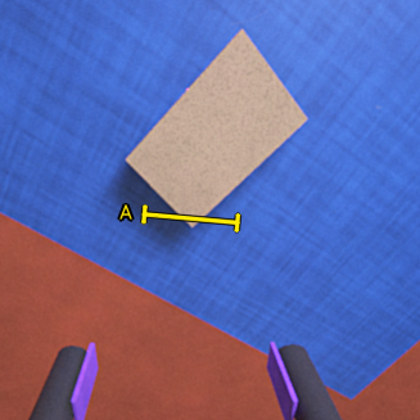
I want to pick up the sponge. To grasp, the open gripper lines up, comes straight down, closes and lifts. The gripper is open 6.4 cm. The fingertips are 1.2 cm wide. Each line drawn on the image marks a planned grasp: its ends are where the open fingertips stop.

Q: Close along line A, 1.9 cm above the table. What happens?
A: It slips out as the fingers close.
